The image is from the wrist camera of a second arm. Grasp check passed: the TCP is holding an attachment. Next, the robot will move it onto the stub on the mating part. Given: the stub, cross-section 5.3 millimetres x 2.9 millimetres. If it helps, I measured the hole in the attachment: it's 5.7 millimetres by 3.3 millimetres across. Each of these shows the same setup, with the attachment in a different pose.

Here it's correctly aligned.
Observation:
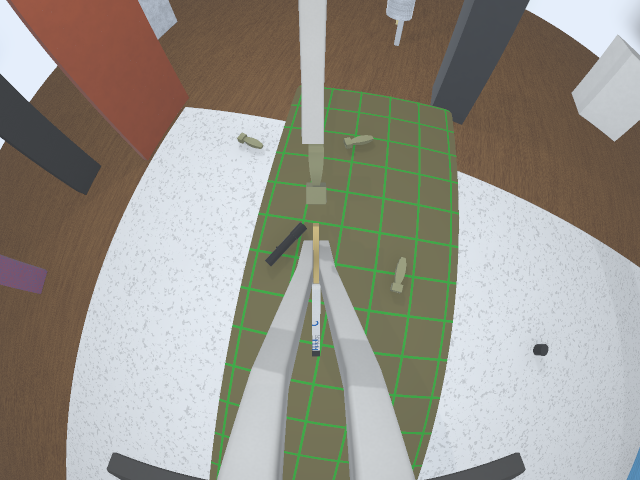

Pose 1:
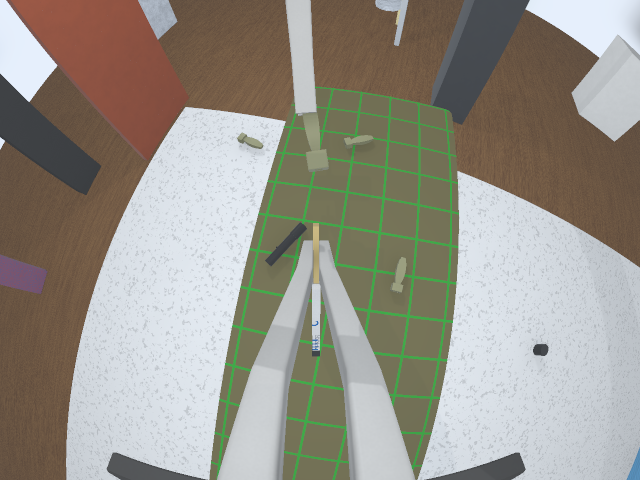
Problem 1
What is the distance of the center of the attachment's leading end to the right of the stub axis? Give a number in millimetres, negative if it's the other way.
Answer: 1

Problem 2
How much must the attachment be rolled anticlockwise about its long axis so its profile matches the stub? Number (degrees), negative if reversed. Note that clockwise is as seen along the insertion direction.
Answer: 0

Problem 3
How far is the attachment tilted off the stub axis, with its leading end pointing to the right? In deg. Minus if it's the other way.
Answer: 9

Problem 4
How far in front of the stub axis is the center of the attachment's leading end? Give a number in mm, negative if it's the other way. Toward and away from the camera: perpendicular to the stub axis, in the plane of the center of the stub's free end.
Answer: 0

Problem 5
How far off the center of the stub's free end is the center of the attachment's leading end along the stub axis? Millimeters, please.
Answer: 27 mm

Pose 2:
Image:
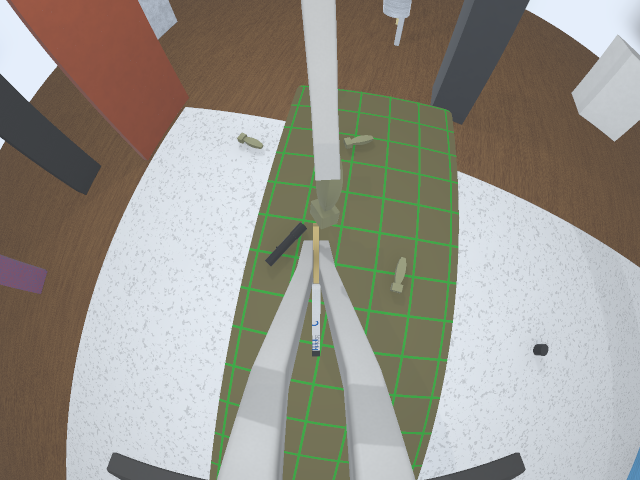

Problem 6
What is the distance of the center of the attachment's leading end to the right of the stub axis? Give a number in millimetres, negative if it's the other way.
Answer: 4

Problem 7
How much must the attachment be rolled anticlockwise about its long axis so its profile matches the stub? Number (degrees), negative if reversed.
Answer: -29

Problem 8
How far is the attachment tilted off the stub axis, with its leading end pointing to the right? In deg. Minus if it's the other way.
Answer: -5

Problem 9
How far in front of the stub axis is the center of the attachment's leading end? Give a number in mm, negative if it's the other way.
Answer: 1

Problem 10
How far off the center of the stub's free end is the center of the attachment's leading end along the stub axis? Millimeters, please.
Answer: 4 mm

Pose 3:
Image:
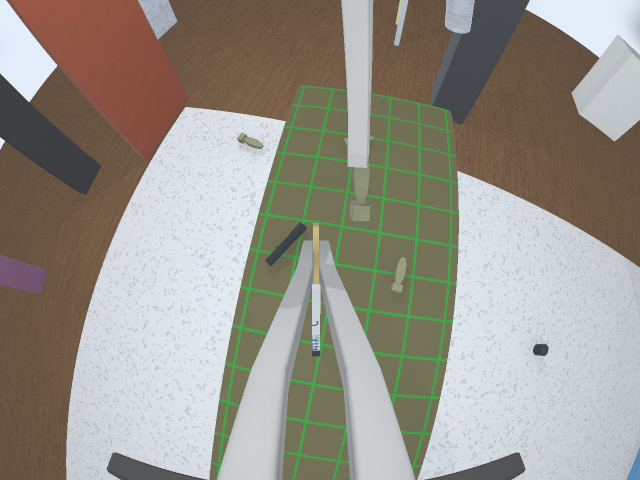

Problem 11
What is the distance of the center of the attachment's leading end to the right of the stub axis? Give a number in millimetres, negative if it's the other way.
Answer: 22

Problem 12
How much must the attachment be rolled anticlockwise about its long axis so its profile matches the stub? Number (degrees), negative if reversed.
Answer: 2

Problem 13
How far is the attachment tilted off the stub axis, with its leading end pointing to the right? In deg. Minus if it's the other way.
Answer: 0

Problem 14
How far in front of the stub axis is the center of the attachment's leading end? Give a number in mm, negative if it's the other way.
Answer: -11

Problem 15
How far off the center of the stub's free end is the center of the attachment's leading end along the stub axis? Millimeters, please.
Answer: 0 mm

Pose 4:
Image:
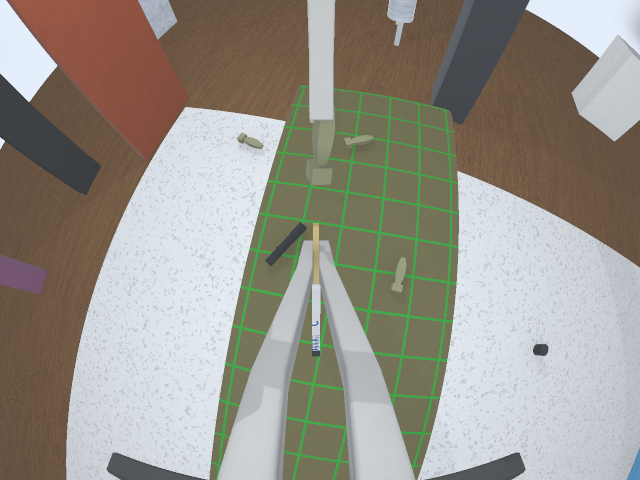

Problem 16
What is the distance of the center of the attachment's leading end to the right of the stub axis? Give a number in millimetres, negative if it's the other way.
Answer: 1

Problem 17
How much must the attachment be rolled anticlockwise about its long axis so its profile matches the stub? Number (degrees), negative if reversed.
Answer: -15

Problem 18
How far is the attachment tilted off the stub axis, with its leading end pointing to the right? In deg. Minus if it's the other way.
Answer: -5

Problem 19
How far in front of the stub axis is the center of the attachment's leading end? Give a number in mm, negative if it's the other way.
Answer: 1

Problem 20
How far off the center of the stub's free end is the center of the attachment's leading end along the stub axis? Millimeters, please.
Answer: 22 mm

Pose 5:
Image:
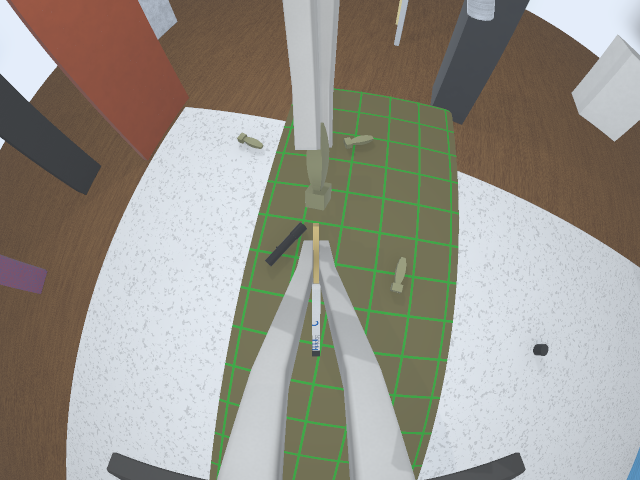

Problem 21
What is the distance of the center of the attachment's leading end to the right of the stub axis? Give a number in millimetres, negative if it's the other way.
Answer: 1

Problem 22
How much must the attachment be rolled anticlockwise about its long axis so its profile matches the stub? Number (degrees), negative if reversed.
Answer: 20

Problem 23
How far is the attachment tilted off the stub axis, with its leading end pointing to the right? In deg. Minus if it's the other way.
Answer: 1

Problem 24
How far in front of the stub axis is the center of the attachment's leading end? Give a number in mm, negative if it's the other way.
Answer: 0

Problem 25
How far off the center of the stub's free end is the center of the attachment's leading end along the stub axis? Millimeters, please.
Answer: 11 mm
